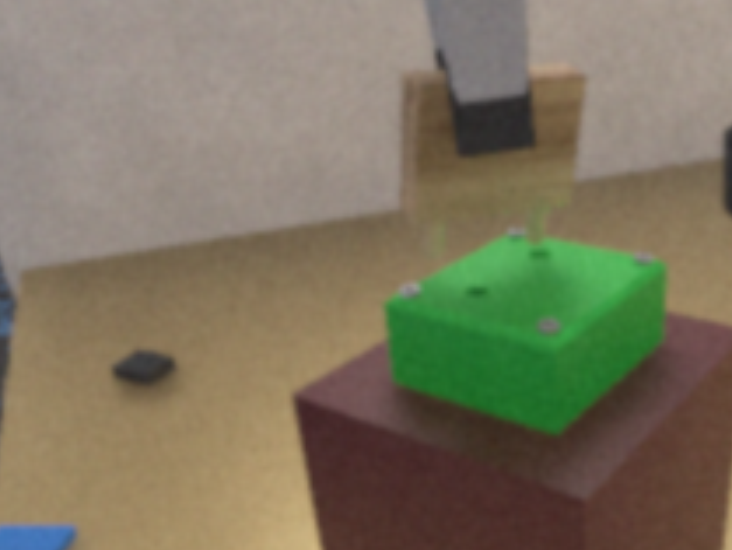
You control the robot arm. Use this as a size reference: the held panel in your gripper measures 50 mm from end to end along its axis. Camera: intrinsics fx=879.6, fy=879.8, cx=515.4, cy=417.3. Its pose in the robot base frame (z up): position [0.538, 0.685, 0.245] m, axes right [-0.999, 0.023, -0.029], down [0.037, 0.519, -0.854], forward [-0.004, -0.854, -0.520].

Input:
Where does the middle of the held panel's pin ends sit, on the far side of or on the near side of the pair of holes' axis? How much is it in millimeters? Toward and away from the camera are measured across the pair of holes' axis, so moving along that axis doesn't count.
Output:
Hard to tell from this view: probably between 1 mm to the near side and 11 mm to the far side. I'd look again from closer, or from another side.
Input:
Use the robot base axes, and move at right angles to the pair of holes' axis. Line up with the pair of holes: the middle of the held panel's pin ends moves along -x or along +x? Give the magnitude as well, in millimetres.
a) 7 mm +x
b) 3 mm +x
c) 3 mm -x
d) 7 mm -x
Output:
d
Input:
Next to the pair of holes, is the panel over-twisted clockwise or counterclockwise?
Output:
clockwise
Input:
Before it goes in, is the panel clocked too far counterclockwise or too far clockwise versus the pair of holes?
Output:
clockwise
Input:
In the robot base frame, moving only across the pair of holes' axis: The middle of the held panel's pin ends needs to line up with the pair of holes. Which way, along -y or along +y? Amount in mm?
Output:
Can't tell exactly from this view: somewhere between 3 mm +y and 15 mm +y. A closer look or another angle would help.
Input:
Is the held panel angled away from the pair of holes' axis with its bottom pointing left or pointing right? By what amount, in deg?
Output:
Left, 6.3°
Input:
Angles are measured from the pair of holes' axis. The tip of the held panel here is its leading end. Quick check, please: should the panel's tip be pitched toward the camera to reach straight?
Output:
Yes
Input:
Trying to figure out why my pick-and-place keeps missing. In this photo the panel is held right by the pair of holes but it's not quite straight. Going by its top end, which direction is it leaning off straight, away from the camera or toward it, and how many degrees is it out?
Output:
Toward the camera, 5.9°
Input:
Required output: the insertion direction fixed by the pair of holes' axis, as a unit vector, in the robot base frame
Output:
[0.00, 0.00, -1.00]
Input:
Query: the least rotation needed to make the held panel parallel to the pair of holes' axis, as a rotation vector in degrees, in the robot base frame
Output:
[6, 6, 0]
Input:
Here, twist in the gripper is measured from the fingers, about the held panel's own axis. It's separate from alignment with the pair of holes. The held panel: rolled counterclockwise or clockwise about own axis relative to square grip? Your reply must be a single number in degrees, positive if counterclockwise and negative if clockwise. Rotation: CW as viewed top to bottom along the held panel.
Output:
17.6
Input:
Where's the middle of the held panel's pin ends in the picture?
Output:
(484, 248)
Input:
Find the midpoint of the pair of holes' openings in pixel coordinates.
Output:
(509, 271)
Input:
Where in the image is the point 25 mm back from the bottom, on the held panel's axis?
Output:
(489, 165)
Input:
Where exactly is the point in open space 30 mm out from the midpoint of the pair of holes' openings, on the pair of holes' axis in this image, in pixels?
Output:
(505, 168)
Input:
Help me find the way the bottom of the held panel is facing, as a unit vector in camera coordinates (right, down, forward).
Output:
[-0.08, 0.80, 0.60]
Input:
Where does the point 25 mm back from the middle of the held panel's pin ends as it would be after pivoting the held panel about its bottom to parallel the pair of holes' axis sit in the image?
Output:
(479, 162)
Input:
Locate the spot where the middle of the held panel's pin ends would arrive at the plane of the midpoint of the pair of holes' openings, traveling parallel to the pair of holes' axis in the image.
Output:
(485, 265)
